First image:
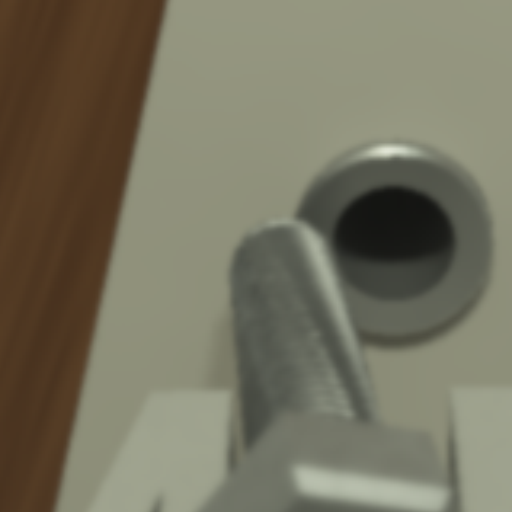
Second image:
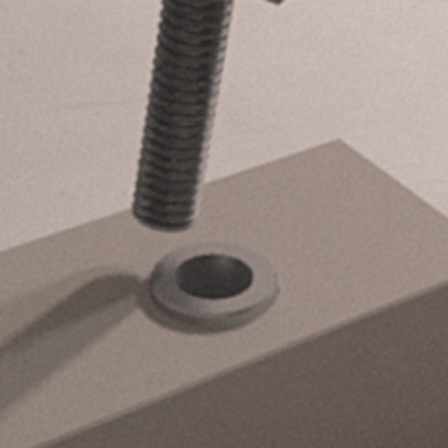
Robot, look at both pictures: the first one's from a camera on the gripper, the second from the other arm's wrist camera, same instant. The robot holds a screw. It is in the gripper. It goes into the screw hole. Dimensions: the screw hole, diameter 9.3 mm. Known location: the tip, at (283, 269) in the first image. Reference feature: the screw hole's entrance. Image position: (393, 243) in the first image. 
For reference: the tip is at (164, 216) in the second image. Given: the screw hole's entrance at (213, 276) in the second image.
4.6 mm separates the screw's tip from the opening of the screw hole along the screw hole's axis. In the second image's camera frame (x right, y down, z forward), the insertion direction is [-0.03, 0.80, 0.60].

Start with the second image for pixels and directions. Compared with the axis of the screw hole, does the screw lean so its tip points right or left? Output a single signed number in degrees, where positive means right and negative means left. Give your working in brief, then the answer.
Tip at (164, 216)
20 mm back along its center line: (188, 61)
If it were straight, that would be at (162, 62)
The difference has a component of 26.4 px right
At about 9.16 px/mm, that's 26.4 / 9.16 = 2.9 mm
Its rear end leans asin(2.9 / 20) = 8° that way, so its tip points left
Final answer: -8
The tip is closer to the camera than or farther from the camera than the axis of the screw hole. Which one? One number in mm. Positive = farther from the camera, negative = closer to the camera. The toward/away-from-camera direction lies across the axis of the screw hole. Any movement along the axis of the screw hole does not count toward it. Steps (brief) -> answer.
The second image: tip at (164, 216), screw hole at (213, 276)
The first image: tip at (283, 269), screw hole at (393, 243)
Let g be the gap along the axis, d the offset away from the second image's camera, and s the offset to the right in the second image
s ≈ -5.8 mm
In the second image it looks 7.0 mm out along the axis: 0.81 g + 0.58 d + 0.01 s = 7.0
In the first image it looks 1.2 mm out along the axis: 0.41 g - 0.7 d - 0.59 s = 1.2
Solving: g = 4.5 mm, d = 5.8 mm
Final answer: 5.8
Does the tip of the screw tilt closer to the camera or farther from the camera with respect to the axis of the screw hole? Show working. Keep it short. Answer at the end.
If it were straight, the screw would be seen about 57° from end-on
It's seen about 59° from end-on
Its rear end leans 59 - 57 = 2° farther from the camera, so its tip points closer to the camera
Final answer: Closer
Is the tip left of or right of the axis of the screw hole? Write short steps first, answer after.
Tip at (164, 216), screw hole at (213, 276)
Gap along the axis ≈ 4.6 mm
Pushed straight in, it lands at (164, 248)
Its miss has a component of 49.2 px left
Scale that way ≈ 8.56 px/mm
Offset = 49.2 / 8.56 = 5.7 mm
Final answer: Left
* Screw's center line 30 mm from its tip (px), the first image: (314, 438)
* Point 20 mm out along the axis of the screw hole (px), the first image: (405, 374)
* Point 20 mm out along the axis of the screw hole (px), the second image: (215, 125)
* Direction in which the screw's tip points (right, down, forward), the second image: [-0.17, 0.81, 0.56]
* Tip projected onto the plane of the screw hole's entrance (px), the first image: (284, 243)
